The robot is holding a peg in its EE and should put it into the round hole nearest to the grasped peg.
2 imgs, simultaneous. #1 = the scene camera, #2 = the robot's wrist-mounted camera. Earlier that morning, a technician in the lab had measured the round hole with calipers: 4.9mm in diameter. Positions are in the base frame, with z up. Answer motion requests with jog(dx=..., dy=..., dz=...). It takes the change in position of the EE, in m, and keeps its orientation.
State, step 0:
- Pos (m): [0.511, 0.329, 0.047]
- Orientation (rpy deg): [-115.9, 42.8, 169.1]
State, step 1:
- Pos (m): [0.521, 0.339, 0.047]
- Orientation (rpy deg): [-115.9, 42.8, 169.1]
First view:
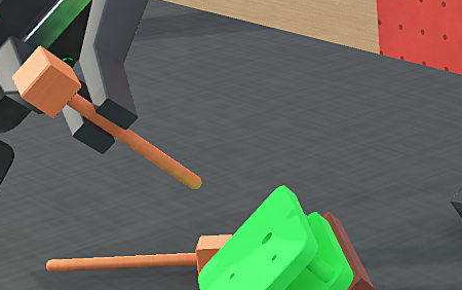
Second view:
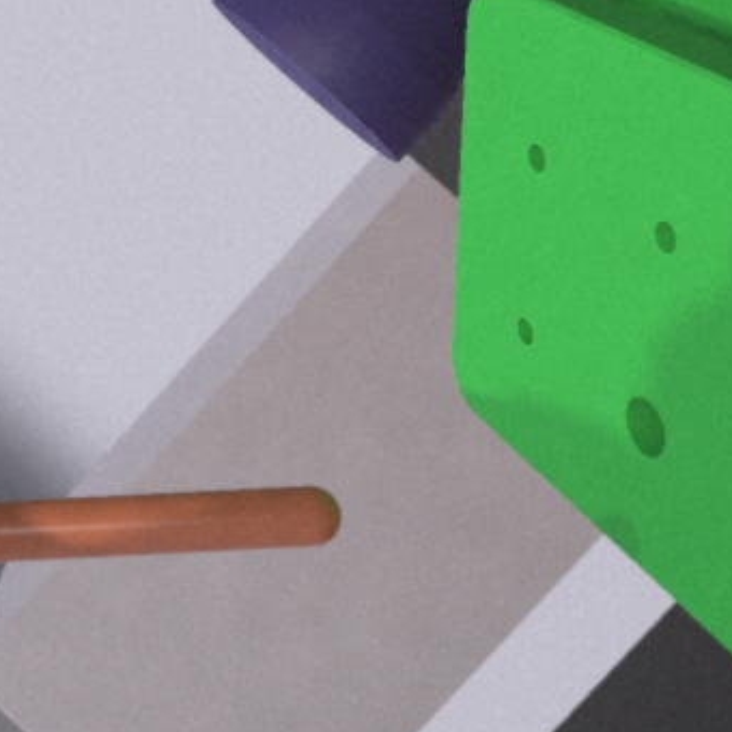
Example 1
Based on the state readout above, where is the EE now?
[0.521, 0.339, 0.047]
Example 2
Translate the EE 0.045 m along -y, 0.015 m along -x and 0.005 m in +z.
jog(dx=-0.015, dy=-0.045, dz=0.005)
